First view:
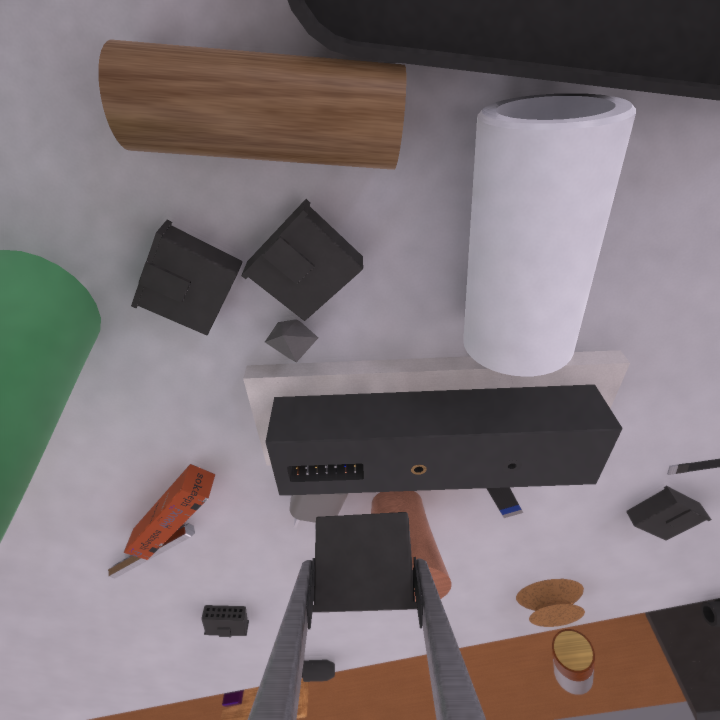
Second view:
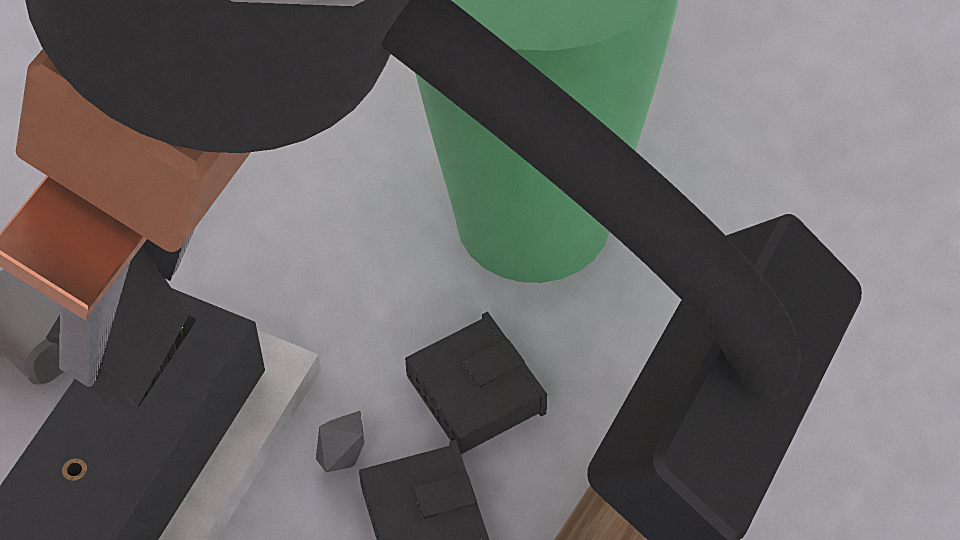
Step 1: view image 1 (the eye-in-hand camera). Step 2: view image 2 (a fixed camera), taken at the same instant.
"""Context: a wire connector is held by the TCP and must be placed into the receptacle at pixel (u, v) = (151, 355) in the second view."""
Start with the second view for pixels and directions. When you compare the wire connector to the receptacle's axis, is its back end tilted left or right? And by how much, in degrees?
Left, 15 degrees
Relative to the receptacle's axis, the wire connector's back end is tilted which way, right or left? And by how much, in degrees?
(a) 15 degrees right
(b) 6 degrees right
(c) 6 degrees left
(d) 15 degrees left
d
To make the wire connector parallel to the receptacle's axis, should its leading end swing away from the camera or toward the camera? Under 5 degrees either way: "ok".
Away
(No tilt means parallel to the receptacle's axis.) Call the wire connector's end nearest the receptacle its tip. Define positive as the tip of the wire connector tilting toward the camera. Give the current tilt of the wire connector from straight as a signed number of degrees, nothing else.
15
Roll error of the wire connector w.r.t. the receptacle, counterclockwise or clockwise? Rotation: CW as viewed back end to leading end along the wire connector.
Counterclockwise
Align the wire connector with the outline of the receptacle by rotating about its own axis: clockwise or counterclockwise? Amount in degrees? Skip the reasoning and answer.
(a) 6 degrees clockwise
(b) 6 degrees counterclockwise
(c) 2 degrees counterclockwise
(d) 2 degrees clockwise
a
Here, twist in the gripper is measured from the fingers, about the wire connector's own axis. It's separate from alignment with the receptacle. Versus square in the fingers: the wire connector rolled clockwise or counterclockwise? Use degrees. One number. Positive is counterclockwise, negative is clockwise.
7
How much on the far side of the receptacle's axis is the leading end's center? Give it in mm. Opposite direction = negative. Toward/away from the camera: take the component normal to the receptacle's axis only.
-21
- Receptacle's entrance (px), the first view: (326, 473)
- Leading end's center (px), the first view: (362, 517)
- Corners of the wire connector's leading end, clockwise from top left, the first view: (315, 516), (407, 511), (408, 517), (321, 522)
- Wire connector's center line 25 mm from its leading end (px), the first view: (365, 595)
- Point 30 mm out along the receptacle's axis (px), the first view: (322, 537)
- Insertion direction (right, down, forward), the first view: [-0.01, -0.63, 0.78]
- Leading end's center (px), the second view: (147, 359)
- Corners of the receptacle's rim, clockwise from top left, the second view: (163, 305), (197, 319), (137, 408), (103, 393)
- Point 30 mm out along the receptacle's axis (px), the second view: (133, 296)
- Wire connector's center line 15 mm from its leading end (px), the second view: (121, 322)
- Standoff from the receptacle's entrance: 31 mm
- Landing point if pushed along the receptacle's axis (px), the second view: (165, 418)
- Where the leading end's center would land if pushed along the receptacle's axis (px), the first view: (361, 450)
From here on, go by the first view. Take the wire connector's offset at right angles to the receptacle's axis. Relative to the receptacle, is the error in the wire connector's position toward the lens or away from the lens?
Toward the lens
